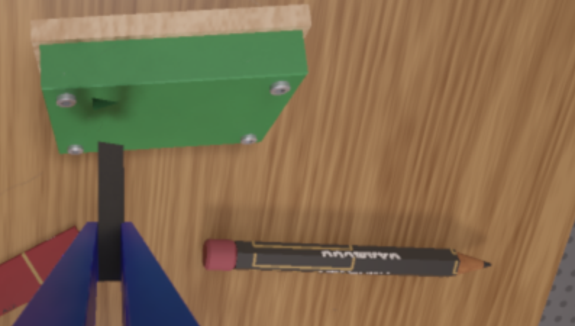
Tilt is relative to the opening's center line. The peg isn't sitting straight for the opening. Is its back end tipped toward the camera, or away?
Away
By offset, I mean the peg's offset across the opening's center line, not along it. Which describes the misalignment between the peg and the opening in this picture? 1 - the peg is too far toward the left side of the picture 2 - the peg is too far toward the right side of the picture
2
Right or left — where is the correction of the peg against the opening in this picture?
Left
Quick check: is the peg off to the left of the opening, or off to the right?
It's off to the right.
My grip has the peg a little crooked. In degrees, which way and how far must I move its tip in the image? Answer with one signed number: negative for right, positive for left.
4°
